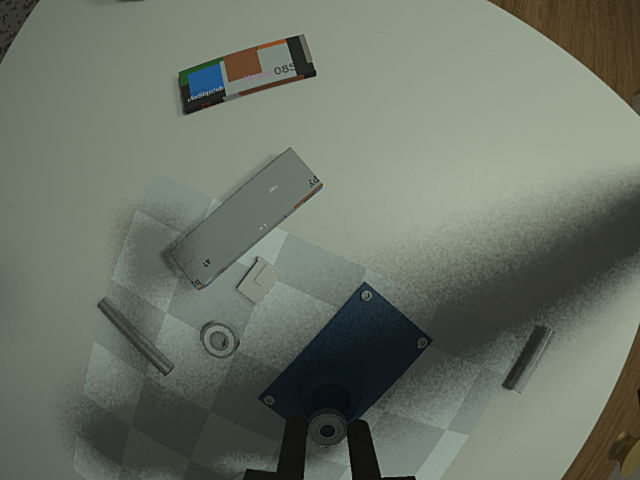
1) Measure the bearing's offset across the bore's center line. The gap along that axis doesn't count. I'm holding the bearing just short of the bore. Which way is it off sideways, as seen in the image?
Left.
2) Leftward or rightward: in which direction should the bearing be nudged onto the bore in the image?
Rightward
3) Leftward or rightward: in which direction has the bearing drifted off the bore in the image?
Leftward
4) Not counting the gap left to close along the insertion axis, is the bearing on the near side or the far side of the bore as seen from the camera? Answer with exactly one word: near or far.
far
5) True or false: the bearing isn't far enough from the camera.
False
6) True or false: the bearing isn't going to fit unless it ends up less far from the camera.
True
